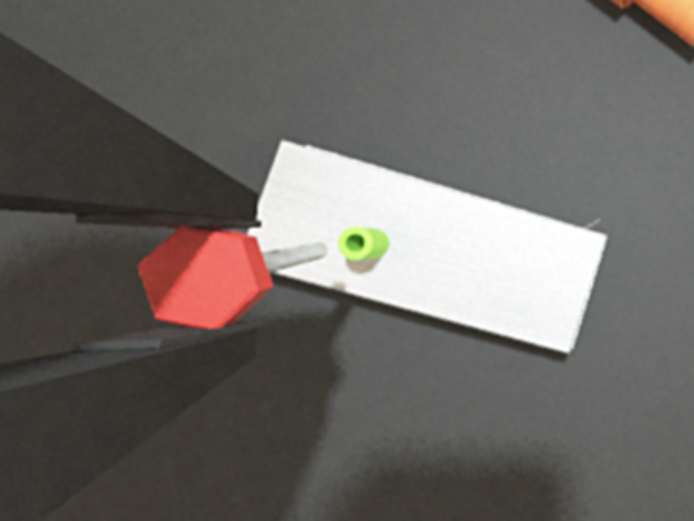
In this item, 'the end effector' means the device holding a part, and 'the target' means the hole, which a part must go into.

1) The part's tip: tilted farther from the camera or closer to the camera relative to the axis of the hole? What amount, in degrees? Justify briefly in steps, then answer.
Tip at [318, 250]
30 mm back along its center line: [248, 266]
If it were straight, that would be at [242, 250]
The difference has a component of 7.0 px closer to the camera
At about 6.48 px/mm, that's 7.0 / 6.48 = 1.1 mm
Its back end leans asin(1.1 / 30) = 2° that way, so its tip points farther from the camera
So: 2° farther

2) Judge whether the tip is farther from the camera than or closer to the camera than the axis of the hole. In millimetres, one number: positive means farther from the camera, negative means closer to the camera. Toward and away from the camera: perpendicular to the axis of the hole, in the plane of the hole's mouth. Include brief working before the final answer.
Tip at [318, 250], hole at [354, 242]
Gap along the axis ≈ 17.2 mm
Pushed straight in, it lands at [349, 250]
Its miss has a component of 5.0 px farther from the camera
Scale that way ≈ 4.39 px/mm
Offset = 5.0 / 4.39 = 1.1 mm
So: +1.1

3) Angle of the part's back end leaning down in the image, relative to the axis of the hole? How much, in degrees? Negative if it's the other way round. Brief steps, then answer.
Tip at [318, 250]
30 mm back along its center line: [248, 266]
If it were straight, that would be at [242, 250]
The difference has a component of 16.5 px down in the image
At about 5.98 px/mm, that's 16.5 / 5.98 = 2.8 mm
Its back end leans asin(2.8 / 30) = 5° that way, so its tip points up in the image
So: +5
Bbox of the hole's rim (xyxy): [344, 233, 364, 252]
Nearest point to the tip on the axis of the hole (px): [324, 241]
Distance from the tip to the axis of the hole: 2.2 mm
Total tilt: 6°
